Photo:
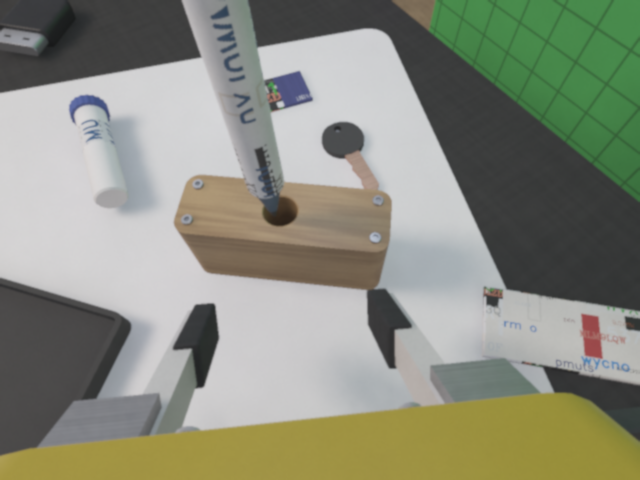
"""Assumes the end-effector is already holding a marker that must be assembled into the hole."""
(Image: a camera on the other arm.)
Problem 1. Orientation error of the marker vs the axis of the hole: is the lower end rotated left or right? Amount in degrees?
1° right
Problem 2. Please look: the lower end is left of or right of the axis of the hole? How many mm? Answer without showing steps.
2.6 mm left
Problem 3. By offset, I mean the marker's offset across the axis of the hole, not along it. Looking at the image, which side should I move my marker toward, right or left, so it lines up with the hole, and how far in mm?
Right, 2.6 mm
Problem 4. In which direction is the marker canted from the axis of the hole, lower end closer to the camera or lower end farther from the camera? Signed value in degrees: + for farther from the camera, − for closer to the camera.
0
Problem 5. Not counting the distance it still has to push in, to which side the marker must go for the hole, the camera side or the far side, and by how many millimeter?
To the far side, 2.7 mm.
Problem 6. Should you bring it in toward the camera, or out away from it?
Out away from it
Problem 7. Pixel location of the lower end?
(274, 215)
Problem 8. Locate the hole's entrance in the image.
(280, 210)
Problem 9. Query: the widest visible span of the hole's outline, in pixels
35
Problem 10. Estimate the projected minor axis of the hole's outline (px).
29
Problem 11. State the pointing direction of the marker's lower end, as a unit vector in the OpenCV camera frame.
[0.04, 0.45, 0.89]
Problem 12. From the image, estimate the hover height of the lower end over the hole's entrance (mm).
2.3
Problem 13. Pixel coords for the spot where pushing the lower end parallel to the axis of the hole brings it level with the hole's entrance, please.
(275, 218)
